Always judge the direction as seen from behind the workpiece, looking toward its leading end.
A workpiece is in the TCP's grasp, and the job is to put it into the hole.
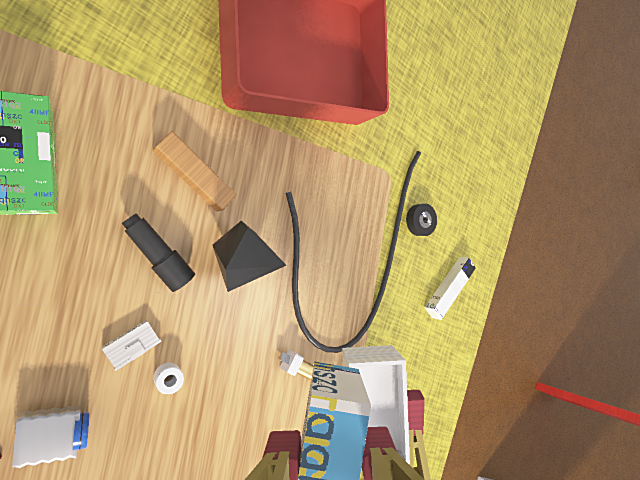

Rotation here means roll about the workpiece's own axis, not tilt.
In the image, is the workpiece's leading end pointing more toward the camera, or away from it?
Away
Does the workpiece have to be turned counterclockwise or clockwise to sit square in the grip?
Counterclockwise
